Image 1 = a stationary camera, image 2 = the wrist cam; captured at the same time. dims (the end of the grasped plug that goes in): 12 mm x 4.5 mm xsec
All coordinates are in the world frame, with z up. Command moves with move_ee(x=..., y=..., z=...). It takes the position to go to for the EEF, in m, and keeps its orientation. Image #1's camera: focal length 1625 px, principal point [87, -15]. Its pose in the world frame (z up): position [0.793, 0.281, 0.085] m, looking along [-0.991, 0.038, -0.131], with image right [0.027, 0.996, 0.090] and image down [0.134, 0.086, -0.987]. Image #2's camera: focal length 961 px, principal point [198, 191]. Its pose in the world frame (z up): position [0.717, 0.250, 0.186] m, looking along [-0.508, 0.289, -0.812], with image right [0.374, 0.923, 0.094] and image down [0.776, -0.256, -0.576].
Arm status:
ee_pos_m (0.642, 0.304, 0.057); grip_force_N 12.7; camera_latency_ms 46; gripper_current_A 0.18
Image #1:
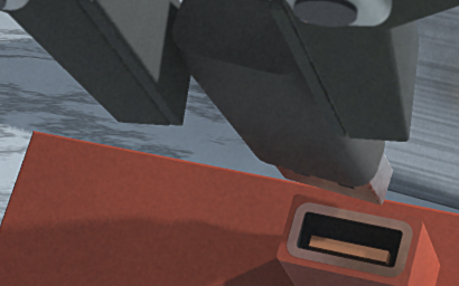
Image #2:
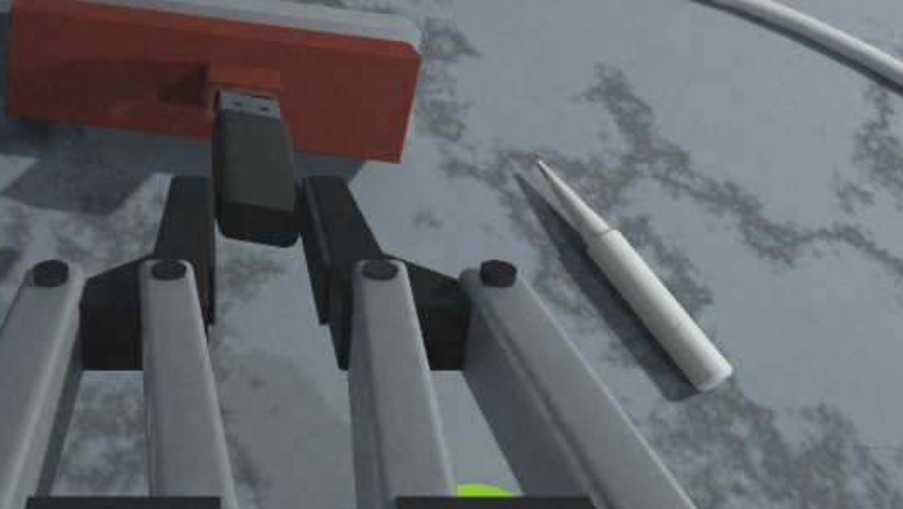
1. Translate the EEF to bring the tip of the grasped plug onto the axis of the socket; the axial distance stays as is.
move_ee(x=0.644, y=0.303, z=0.054)
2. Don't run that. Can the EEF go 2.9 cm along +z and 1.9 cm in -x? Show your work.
Now at (0.642, 0.304, 0.057)
Move by (-0.019, 0.000, 0.029)
x: 0.642 - 0.019 = 0.623
y: 0.304 + 0.000 = 0.304
z: 0.057 + 0.029 = 0.086
Answer: move_ee(x=0.623, y=0.304, z=0.086)
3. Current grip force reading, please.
12.7 N
